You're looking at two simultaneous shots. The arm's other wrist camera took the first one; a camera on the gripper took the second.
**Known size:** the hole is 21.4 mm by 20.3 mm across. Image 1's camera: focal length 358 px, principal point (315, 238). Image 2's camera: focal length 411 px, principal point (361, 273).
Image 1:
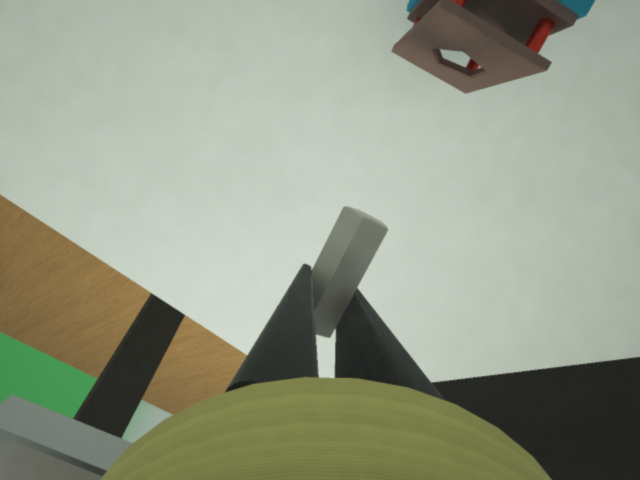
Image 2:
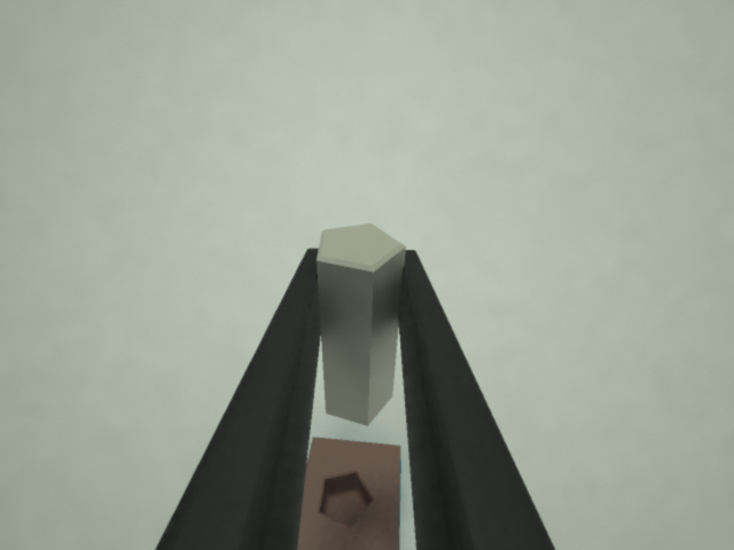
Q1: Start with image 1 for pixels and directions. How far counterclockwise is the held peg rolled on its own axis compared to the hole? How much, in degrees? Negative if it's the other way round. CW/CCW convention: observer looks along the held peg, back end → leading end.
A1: 5
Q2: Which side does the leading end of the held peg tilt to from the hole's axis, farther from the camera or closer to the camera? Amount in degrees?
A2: 0°
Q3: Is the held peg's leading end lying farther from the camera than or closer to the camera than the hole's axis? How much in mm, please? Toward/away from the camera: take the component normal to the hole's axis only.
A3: Closer, 5 mm
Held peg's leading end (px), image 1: (367, 216)
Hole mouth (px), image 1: (457, 63)
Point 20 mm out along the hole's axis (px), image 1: (431, 113)
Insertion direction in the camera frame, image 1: [0.43, -0.88, -0.21]
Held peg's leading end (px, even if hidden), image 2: (356, 397)
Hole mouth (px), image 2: (344, 496)
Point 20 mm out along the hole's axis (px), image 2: (344, 469)
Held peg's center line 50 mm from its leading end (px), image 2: (357, 258)
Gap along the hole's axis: 67 mm
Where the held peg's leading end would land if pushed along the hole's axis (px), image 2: (355, 507)
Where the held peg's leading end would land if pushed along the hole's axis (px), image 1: (451, 55)
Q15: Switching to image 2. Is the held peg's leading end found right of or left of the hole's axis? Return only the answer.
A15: Right
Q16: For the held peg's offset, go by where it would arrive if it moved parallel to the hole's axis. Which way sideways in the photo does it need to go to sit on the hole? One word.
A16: left
